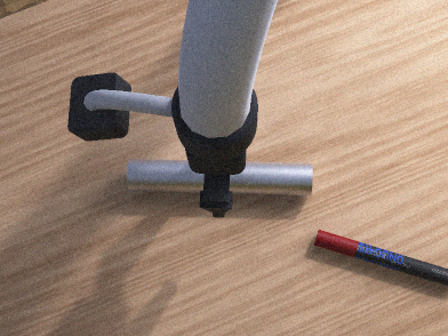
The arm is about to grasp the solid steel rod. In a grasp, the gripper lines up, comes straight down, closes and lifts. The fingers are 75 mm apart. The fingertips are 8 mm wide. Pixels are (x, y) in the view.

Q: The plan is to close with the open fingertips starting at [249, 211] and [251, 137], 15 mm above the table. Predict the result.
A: It swings in the fingers, since they grip too far from its center of mass.
